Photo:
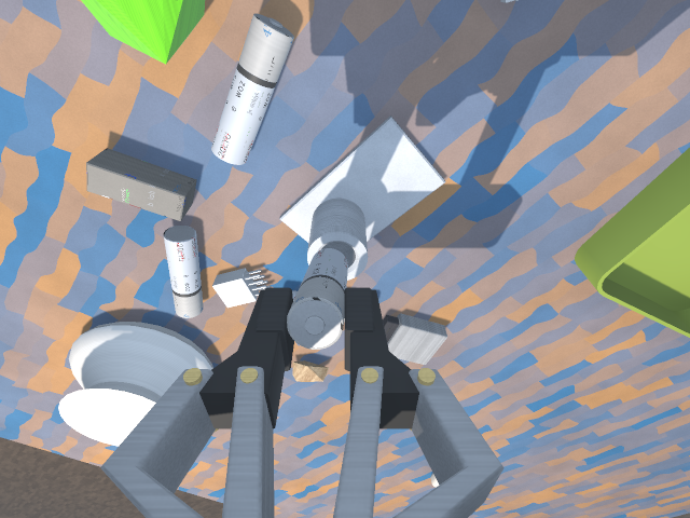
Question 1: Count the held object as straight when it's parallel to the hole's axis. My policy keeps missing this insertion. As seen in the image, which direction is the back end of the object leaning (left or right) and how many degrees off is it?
Left, 3 degrees

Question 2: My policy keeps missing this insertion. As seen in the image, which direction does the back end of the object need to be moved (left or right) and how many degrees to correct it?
Right, 3 degrees

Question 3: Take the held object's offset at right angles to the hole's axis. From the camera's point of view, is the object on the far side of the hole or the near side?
The near side

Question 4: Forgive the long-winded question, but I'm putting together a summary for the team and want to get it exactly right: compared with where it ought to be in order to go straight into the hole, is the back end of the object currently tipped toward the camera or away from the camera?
Toward

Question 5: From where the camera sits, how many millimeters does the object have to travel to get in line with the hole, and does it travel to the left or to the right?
3.9 mm, to the right

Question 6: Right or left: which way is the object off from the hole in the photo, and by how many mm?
Left, 3.9 mm
